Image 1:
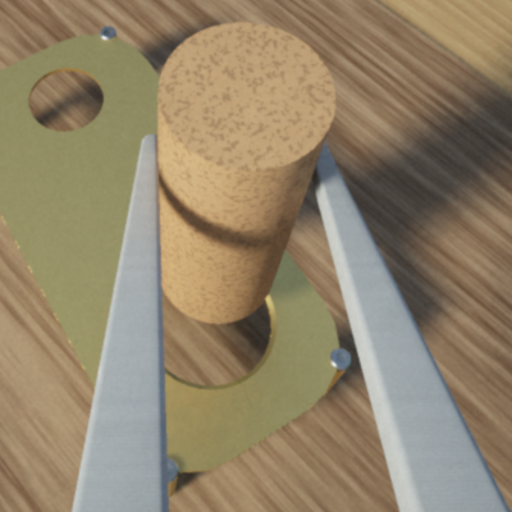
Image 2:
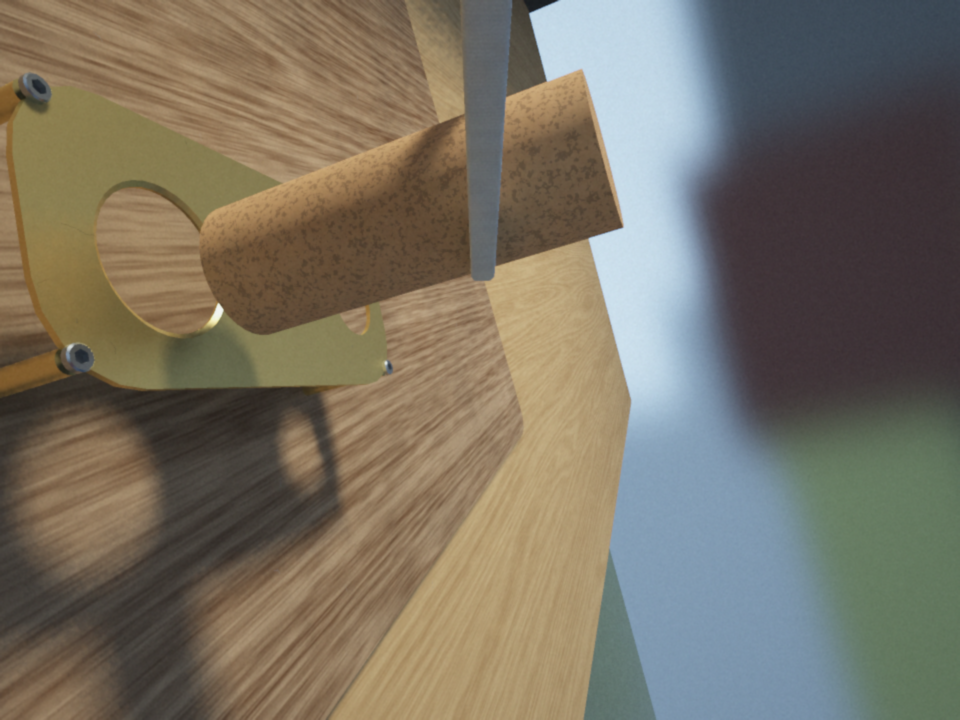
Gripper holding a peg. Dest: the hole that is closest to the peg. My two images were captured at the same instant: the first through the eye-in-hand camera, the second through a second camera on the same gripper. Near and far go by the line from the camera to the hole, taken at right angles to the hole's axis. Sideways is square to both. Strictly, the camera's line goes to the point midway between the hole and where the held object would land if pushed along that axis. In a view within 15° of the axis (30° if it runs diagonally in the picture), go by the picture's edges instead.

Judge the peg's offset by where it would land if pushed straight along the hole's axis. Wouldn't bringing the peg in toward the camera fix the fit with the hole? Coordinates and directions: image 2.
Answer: Yes

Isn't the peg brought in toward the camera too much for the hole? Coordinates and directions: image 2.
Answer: No

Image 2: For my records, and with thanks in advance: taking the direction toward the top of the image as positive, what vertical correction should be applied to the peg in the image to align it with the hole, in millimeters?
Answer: +8 mm
